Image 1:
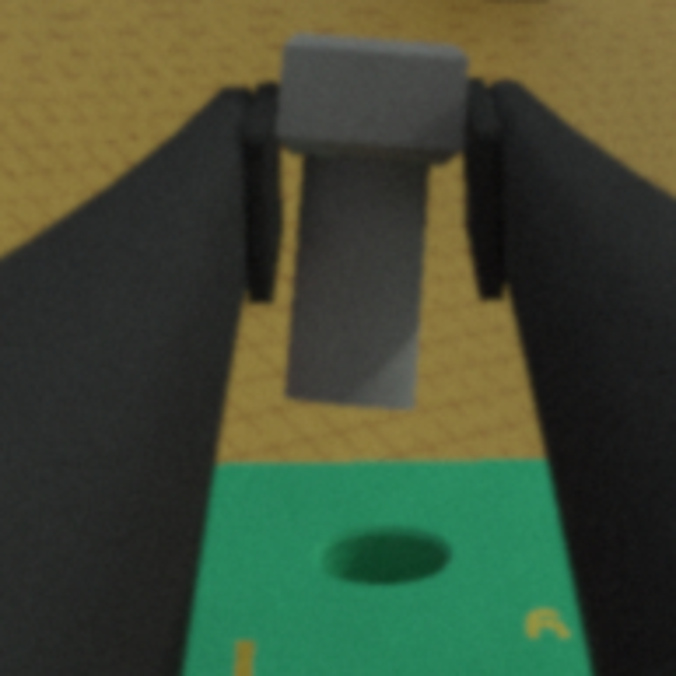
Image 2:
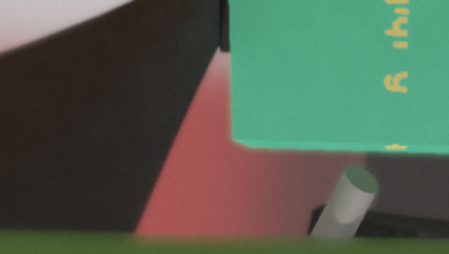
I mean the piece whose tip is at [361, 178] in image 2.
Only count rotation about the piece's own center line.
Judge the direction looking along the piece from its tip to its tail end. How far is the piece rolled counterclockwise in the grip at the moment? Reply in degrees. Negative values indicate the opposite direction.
-1
